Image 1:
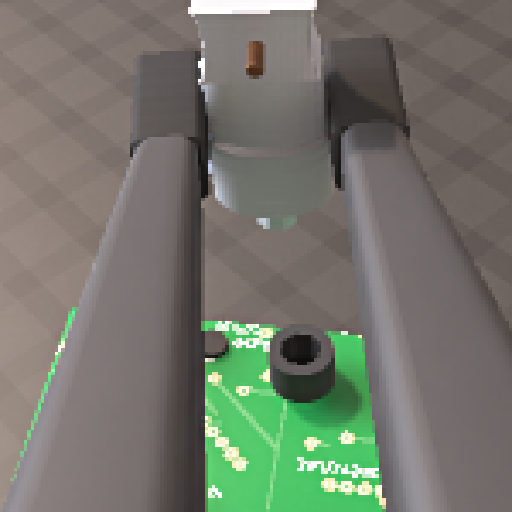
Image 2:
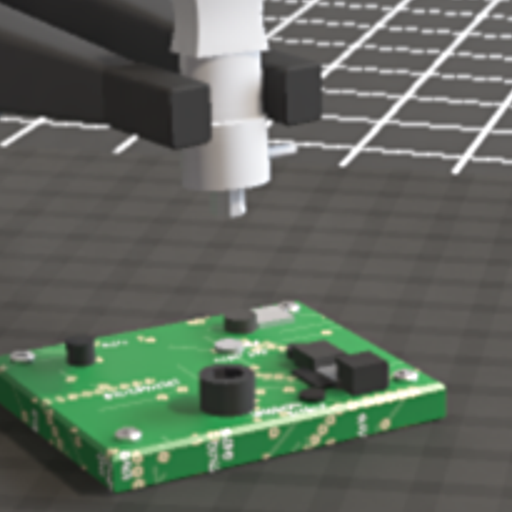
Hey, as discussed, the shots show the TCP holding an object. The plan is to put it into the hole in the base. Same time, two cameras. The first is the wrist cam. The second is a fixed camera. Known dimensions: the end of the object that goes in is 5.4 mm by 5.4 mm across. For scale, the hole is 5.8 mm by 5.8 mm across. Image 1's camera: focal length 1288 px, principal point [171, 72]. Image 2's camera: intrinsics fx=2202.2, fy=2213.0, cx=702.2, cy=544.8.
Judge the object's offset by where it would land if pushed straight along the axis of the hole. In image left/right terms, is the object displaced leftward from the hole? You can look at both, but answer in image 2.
No
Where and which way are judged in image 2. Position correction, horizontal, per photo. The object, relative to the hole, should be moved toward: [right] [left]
Left
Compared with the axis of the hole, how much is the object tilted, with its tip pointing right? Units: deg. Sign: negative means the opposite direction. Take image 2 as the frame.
1
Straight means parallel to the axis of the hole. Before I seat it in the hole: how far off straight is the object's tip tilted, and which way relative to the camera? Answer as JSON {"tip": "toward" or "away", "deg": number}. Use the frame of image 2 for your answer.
{"tip": "toward", "deg": 3}
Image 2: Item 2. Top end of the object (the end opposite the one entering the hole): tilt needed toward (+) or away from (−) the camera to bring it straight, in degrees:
3°
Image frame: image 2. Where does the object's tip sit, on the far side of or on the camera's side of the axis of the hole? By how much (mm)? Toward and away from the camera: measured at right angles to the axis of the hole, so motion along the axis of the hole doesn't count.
1.9 mm to the far side
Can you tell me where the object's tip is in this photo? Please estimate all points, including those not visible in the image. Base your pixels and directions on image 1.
[277, 216]
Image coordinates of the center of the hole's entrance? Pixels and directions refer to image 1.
[300, 349]
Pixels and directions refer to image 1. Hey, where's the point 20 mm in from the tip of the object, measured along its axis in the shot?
[266, 108]
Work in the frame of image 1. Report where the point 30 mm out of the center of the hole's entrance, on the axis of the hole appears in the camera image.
[291, 204]
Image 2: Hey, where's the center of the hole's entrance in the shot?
[226, 373]
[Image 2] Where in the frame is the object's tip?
[227, 213]
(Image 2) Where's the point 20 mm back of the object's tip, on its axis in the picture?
[222, 96]
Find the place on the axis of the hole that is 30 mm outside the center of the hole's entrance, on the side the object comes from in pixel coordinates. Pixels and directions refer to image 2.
[220, 208]
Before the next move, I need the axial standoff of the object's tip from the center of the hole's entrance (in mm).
28.6
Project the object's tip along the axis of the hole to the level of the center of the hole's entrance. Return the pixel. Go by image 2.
[233, 369]
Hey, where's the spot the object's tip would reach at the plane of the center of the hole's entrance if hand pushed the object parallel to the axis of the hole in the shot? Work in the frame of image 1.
[287, 354]
